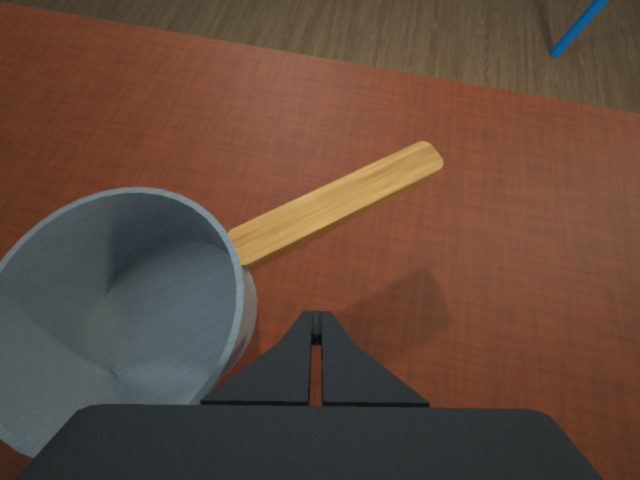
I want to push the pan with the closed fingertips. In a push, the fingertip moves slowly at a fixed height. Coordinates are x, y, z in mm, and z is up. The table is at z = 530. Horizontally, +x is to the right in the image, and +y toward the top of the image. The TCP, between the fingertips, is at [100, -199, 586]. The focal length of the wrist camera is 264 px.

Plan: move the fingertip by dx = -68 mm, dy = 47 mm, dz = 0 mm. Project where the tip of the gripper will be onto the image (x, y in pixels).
[197, 229]

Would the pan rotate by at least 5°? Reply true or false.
true

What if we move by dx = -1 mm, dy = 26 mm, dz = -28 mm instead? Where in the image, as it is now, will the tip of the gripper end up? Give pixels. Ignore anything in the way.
[315, 275]

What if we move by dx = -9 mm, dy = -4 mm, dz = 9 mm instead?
[297, 324]
